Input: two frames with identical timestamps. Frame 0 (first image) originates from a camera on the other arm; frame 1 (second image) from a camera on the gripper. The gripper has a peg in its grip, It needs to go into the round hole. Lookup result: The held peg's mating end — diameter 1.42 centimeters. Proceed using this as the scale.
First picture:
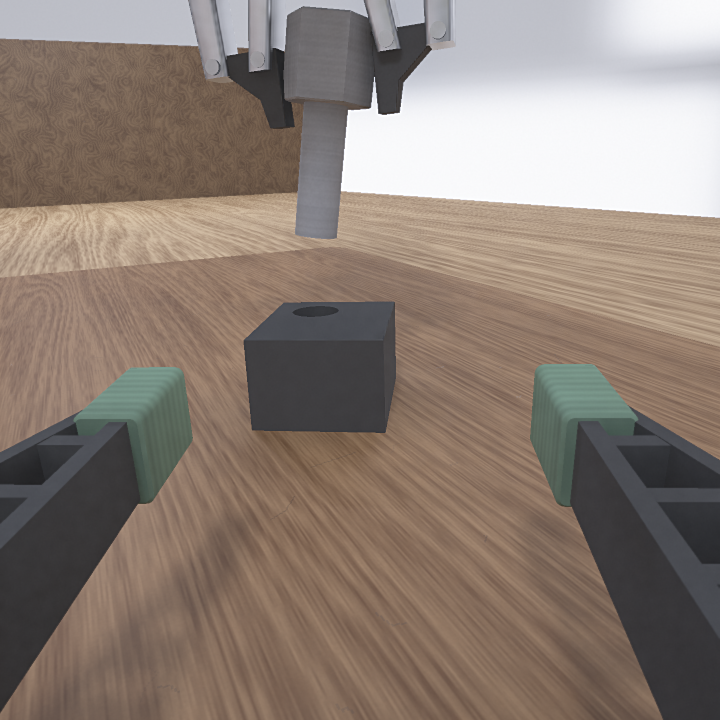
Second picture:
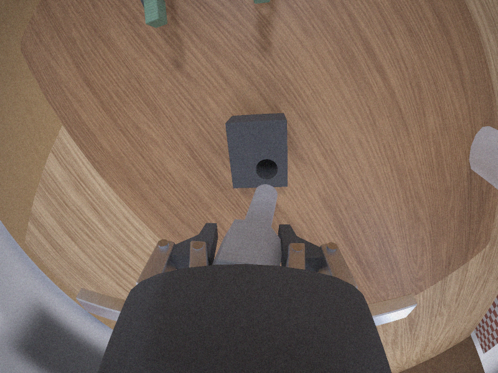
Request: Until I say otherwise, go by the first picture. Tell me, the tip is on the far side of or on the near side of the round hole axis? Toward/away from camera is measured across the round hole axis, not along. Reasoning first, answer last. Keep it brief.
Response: The first picture: tip at (315, 235), round hole at (315, 311)
The second picture: tip at (266, 194), round hole at (266, 169)
Let g be the gap along the axis, d the offset away from the first picture's camera, and s the offset to the right in the first picture
s ≈ 1.5 mm
In the first picture it looks 25.3 mm out along the axis: 0.97 g + 0.23 d = 25.3
In the second picture it looks 15.4 mm out along the axis: 0.41 g + 0.88 d + 0.23 s = 15.4
Solving: g = 24.8 mm, d = 5.6 mm
Answer: Far side

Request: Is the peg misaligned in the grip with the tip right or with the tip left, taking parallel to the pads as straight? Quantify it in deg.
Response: Left, 12°

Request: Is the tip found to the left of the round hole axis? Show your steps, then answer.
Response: Tip at (315, 235), round hole at (315, 311)
Gap along the axis ≈ 24.7 mm
Pushed straight in, it lands at (319, 307)
Its miss has a component of 4.3 px right
Scale that way ≈ 2.91 px/mm
Offset = 4.3 / 2.91 = 1.5 mm
Answer: No

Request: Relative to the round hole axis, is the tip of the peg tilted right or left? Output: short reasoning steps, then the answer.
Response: Tip at (315, 235)
50 mm back along its center line: (328, 74)
If it were straight, that would be at (307, 73)
The difference has a component of 21.5 px right
At about 3.21 px/mm, that's 21.5 / 3.21 = 6.7 mm
Its tail end leans asin(6.7 / 50) = 8° that way, so its tip points left
Answer: Left
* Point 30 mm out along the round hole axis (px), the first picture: (310, 221)
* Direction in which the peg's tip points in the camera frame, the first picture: [-0.10, 0.95, 0.30]
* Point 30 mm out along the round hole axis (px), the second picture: (266, 190)
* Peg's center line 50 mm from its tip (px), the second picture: (248, 253)
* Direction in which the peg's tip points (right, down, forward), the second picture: [0.21, -0.50, 0.84]
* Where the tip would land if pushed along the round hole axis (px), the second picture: (266, 176)
